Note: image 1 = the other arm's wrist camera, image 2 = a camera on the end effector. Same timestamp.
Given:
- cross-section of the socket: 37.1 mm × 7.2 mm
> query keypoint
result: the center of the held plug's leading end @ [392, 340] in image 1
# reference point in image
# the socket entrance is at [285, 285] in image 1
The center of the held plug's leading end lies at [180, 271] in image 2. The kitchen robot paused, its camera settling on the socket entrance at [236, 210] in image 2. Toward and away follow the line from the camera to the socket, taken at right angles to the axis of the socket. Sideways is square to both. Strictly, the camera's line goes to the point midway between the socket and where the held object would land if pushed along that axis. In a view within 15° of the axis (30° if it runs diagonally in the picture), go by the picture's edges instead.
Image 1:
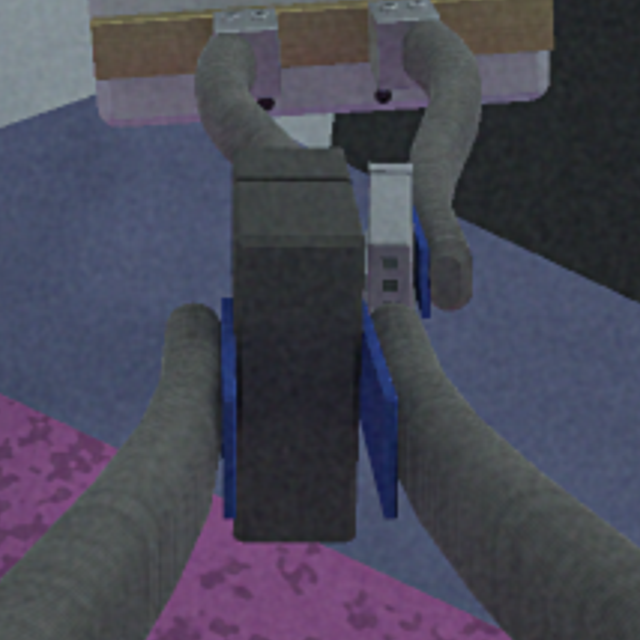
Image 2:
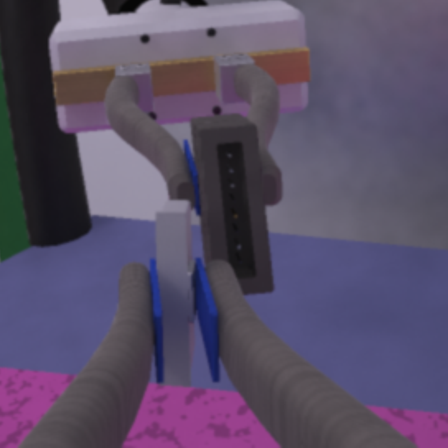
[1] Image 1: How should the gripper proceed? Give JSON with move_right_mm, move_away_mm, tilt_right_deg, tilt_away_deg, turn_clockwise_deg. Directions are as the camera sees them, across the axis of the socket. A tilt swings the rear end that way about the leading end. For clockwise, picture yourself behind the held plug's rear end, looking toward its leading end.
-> {"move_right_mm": -14.7, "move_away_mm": -15.9, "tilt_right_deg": -10, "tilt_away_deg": 4, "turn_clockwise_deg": -4}
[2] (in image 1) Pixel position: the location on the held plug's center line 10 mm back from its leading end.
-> [392, 295]
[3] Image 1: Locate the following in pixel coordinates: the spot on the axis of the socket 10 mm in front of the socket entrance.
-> [281, 247]
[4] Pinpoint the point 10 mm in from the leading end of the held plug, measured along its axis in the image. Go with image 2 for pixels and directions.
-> [176, 283]
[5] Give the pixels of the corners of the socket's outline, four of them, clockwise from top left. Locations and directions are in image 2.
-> [216, 143], [242, 141], [256, 277], [230, 280]
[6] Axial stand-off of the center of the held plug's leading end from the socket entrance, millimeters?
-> 4.8 mm
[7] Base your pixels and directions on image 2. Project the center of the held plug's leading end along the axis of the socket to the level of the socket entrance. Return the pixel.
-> [178, 264]
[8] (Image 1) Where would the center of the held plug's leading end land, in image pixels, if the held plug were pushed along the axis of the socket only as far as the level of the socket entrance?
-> [397, 360]
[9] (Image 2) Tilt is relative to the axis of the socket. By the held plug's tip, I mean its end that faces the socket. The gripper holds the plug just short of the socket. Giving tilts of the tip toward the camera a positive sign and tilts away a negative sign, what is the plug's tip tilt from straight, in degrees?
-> -8°
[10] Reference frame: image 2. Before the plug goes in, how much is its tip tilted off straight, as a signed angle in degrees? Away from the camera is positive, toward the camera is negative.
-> +8°
